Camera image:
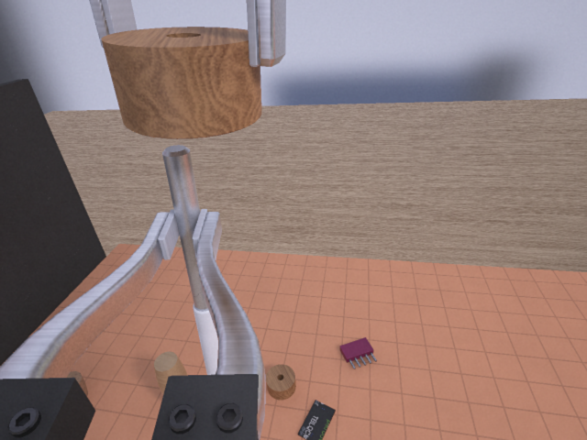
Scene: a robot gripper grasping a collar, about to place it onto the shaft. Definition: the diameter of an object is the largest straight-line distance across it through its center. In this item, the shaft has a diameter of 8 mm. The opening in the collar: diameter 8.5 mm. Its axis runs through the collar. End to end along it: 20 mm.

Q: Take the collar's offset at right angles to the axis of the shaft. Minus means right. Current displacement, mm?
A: -6.9 mm

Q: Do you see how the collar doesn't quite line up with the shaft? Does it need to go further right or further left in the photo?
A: It needs to go further left.

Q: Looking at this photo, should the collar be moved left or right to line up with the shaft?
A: It should be moved left.

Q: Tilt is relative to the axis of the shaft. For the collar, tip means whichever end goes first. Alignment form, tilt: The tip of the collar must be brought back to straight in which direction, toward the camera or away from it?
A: The tip must be brought back 3° toward the camera.

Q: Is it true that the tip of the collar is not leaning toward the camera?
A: Yes

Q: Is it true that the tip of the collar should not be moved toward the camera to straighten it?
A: No
